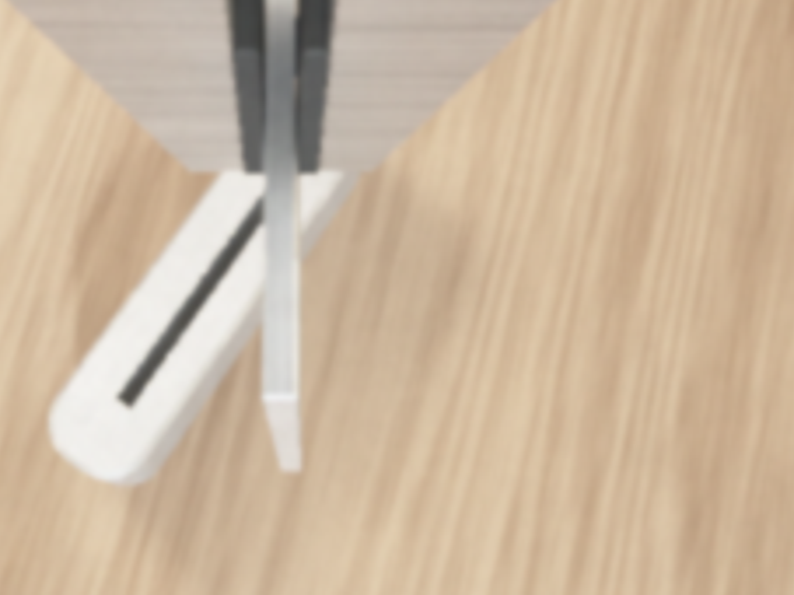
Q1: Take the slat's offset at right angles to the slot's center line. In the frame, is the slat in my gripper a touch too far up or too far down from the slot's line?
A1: down
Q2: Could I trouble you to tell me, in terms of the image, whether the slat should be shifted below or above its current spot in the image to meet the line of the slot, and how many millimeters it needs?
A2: Above, 13.2 mm
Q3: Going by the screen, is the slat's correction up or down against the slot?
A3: The correction is up on the screen.
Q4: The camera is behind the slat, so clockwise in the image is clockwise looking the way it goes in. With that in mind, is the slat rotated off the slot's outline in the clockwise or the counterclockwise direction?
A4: It's rotated off in the counterclockwise direction.
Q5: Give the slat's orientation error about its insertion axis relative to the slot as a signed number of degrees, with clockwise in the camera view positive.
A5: -35°
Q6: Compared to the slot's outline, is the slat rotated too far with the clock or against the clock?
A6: against
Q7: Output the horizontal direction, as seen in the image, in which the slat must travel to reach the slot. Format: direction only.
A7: left
